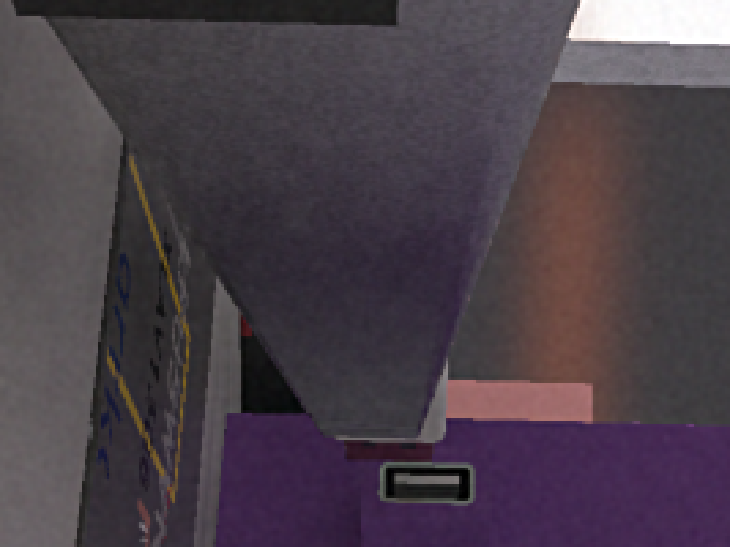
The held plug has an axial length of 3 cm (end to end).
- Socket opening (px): (427, 483)
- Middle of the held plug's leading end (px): (389, 447)
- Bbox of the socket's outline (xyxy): [383, 465, 470, 500]
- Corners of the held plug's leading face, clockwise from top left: (347, 431), (432, 433), (432, 463), (346, 461)
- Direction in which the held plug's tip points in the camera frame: [-0.02, 0.35, 0.94]
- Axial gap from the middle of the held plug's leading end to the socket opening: 11.3 mm
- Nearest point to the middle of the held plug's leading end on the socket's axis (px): (428, 449)
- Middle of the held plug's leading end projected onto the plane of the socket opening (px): (390, 480)

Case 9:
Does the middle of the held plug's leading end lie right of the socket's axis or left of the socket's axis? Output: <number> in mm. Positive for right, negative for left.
-5.4

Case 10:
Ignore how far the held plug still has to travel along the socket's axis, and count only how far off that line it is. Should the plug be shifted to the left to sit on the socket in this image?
No

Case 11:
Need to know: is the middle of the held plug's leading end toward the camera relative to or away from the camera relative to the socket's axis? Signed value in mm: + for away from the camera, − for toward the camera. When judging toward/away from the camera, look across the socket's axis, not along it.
0.3

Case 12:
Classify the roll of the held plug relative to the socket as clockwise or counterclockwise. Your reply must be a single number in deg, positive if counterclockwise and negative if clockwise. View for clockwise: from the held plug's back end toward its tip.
0
